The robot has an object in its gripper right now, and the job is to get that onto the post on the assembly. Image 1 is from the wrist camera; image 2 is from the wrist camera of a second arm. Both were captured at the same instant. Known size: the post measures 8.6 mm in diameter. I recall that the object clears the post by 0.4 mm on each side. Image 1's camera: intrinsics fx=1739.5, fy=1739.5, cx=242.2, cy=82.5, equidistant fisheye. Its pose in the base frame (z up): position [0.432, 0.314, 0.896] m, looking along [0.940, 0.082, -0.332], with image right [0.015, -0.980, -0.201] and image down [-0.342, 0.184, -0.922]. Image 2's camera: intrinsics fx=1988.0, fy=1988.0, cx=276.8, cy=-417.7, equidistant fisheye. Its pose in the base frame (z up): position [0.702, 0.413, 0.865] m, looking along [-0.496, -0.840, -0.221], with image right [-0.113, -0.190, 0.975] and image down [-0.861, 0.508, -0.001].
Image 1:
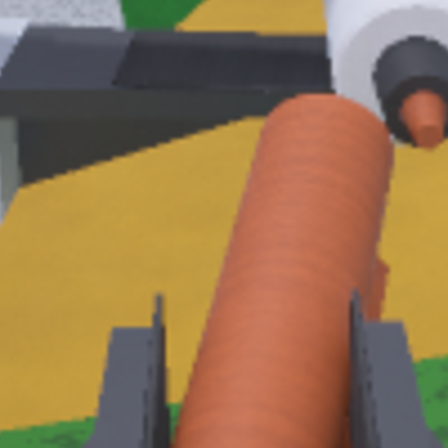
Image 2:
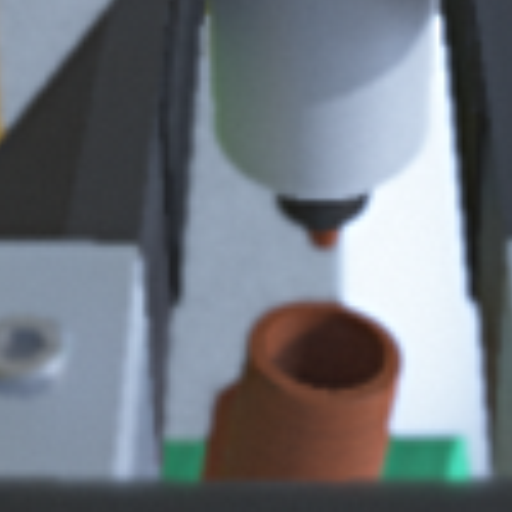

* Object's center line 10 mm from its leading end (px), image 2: (308, 437)
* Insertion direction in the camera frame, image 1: [0.00, -0.43, 0.90]
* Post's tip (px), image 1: (429, 137)
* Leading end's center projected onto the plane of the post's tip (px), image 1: (325, 138)
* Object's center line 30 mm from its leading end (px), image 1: (274, 372)
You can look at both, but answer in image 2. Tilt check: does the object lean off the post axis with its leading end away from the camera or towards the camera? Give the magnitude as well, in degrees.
Away, 11°
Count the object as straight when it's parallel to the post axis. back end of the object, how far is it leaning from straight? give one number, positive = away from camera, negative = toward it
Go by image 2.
-11°
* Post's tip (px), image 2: (323, 238)
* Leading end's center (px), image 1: (326, 148)
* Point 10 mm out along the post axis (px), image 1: (440, 189)
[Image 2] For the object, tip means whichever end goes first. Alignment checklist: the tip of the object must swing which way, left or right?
left
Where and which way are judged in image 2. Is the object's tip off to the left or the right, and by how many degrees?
The right, 8°
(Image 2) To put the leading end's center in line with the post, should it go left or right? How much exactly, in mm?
0 mm
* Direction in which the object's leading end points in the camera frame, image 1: [0.17, -0.55, 0.82]
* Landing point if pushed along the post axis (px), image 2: (326, 333)
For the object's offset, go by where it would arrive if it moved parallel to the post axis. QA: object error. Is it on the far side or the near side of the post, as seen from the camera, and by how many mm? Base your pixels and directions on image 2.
Near side, 10 mm
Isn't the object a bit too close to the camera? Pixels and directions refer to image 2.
Yes
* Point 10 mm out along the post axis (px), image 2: (323, 314)
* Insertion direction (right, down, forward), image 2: [-0.02, -0.86, -0.51]
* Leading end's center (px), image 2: (326, 348)
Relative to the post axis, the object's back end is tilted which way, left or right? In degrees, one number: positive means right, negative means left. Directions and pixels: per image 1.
-12
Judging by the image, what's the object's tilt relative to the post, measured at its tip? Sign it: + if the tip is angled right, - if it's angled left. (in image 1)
12°
